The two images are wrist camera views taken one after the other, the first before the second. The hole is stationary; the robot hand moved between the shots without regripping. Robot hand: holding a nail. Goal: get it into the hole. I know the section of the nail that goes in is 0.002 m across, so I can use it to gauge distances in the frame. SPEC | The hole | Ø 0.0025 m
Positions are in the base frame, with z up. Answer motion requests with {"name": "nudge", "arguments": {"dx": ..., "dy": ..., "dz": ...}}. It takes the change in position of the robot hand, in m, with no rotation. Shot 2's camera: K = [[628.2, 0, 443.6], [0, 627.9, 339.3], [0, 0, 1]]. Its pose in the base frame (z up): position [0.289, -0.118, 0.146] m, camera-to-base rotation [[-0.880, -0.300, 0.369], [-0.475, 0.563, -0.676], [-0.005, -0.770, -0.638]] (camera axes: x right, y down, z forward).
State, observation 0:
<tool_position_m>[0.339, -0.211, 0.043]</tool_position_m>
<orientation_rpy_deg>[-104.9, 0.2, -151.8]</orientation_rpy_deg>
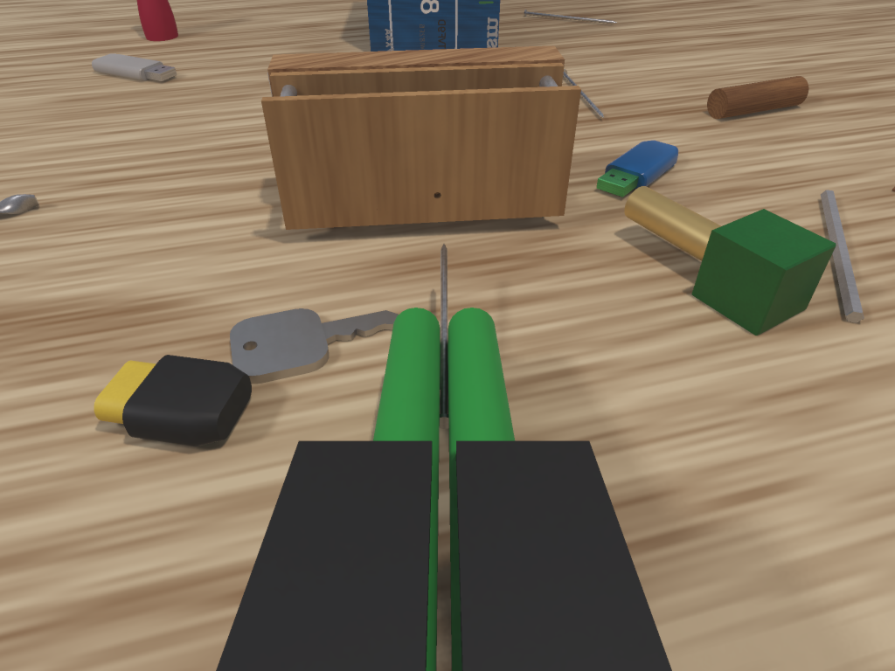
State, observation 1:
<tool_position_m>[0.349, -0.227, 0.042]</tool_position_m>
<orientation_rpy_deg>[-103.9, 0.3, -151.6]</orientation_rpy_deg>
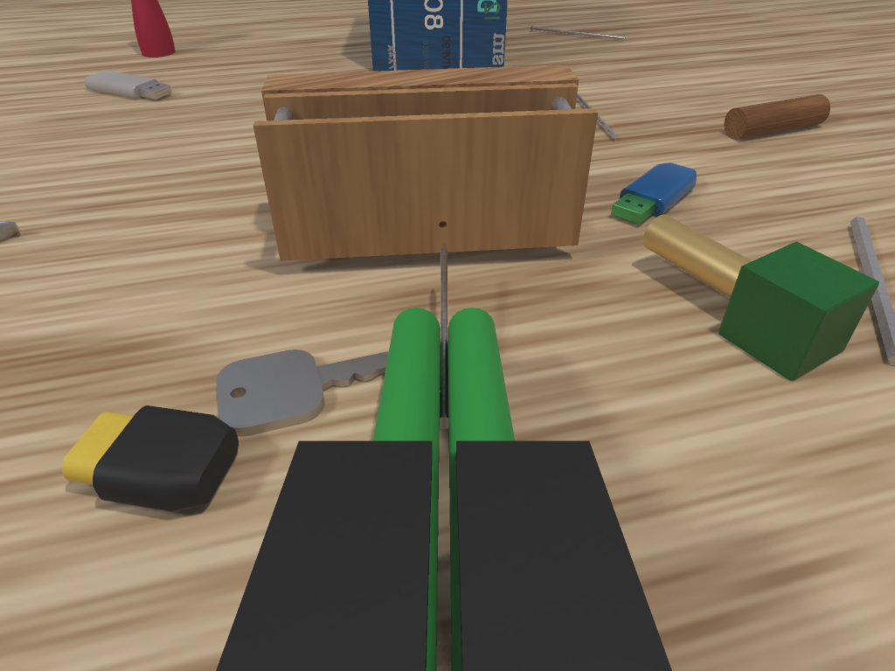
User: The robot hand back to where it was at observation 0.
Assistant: {"name": "nudge", "arguments": {"dx": -0.010, "dy": 0.016, "dz": 0.001}}
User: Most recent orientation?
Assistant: [-103.9, 0.3, -151.6]
